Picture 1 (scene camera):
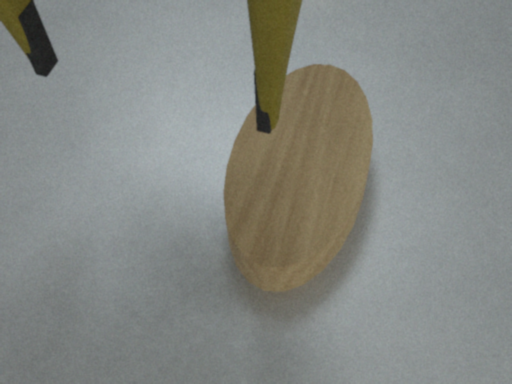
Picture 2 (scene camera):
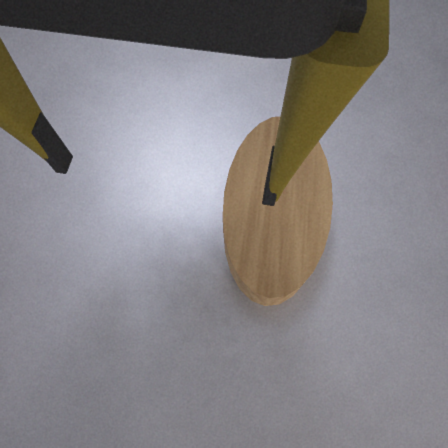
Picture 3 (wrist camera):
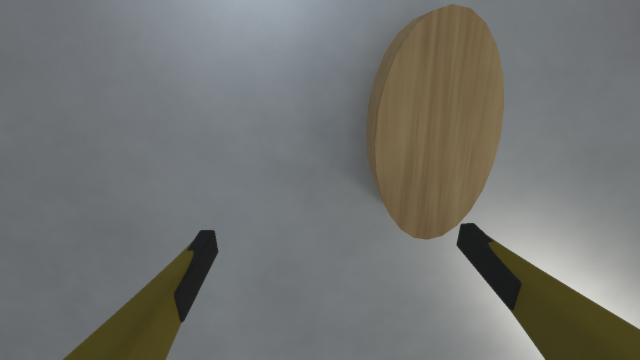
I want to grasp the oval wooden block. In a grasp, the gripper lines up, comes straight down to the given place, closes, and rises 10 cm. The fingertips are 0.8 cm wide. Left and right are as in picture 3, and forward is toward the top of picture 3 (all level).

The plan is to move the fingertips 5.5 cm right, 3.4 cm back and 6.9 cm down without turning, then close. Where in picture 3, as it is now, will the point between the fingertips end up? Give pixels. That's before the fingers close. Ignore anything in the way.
[408, 222]

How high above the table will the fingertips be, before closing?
0.7 cm

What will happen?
It slips out as the fingers close.
